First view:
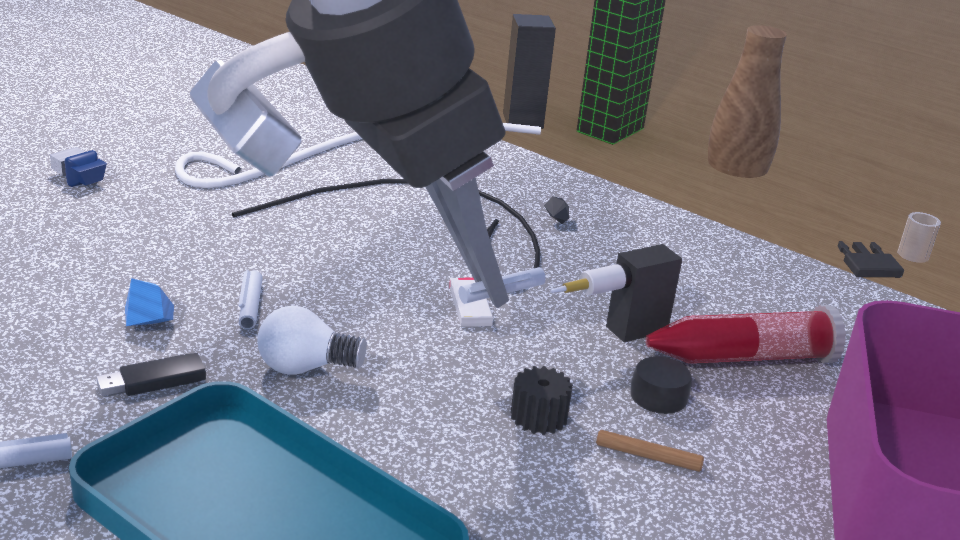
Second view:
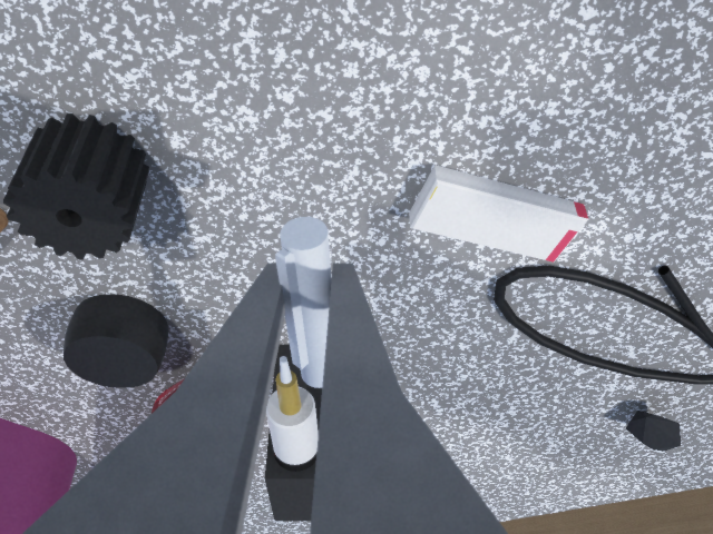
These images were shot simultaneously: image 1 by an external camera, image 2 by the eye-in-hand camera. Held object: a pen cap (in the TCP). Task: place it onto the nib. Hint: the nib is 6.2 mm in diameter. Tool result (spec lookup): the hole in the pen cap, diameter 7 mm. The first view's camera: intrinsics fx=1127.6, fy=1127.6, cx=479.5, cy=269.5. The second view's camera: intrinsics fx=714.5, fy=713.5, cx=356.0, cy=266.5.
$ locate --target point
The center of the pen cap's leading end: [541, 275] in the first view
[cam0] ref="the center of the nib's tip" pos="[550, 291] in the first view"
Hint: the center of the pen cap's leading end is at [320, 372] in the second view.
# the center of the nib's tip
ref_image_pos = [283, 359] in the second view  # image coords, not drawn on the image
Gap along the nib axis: 1 mm
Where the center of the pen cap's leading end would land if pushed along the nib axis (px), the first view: [542, 275]

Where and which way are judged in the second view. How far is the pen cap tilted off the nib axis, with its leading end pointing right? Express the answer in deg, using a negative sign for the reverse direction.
1
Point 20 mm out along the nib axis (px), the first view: [519, 298]
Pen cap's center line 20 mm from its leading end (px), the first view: [510, 283]
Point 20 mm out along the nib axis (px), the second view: [275, 310]

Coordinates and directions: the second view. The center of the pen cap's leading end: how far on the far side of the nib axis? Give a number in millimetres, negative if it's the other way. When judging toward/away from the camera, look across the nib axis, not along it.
-6

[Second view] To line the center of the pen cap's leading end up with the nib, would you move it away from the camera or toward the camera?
Away
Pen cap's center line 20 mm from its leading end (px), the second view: [314, 323]

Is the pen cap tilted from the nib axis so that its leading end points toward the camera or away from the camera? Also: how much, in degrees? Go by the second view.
1° toward
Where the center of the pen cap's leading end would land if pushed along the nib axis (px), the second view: [320, 374]

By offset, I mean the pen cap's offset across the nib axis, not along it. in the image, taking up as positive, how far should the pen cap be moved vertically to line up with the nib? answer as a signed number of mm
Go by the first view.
-9 mm

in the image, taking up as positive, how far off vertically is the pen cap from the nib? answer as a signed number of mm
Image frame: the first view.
+9 mm

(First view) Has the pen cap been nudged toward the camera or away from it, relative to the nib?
Away from it

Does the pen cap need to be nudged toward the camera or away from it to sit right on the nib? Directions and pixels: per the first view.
Toward it
